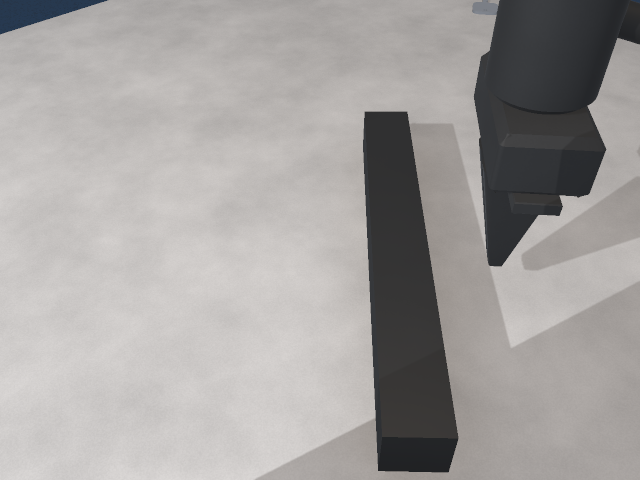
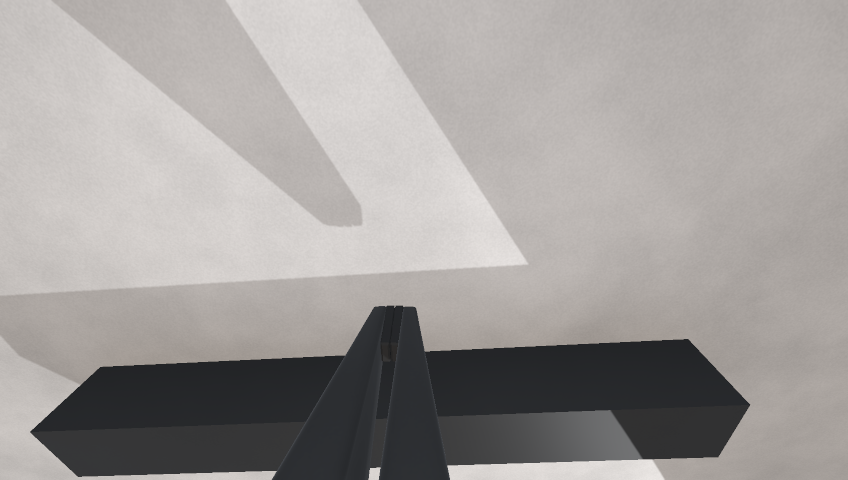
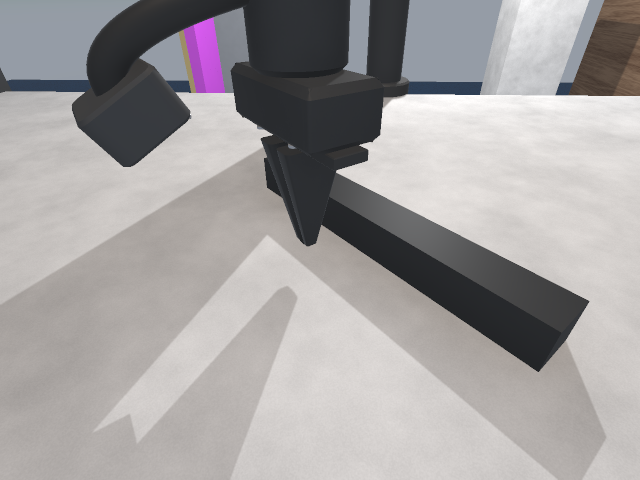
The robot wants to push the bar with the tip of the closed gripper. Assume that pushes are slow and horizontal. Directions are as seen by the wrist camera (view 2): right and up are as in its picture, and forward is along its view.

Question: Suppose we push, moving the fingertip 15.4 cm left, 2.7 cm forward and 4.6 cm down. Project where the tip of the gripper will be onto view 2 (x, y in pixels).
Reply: (15, 412)

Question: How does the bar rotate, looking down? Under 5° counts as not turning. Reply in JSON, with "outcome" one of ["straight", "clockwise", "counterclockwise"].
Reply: {"outcome": "straight"}
